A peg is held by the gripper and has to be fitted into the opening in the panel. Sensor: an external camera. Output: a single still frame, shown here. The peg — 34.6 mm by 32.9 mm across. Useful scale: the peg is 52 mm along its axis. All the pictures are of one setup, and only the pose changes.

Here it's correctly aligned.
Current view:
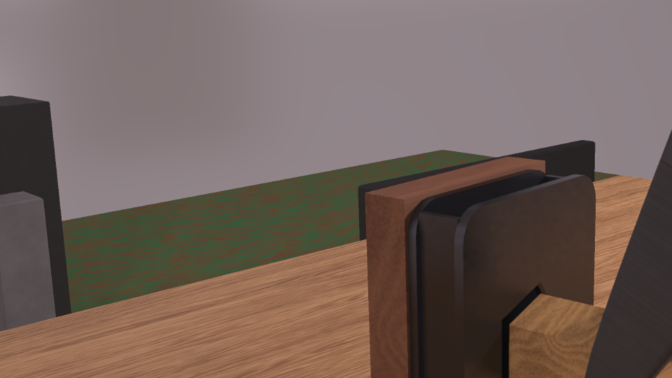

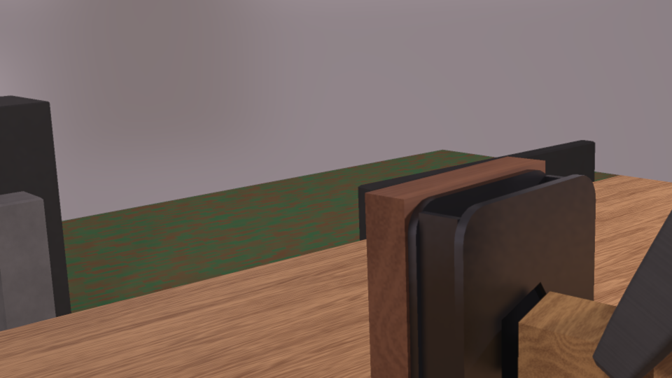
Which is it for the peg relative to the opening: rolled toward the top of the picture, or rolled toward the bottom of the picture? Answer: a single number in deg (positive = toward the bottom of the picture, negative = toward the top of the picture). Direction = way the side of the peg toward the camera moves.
0
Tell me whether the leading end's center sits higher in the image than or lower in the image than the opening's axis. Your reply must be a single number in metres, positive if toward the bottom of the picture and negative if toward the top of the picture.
-0.0015
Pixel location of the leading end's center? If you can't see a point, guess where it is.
(541, 339)
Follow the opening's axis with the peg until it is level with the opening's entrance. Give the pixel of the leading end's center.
(529, 336)
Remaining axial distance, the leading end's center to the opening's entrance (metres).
0.0053 m
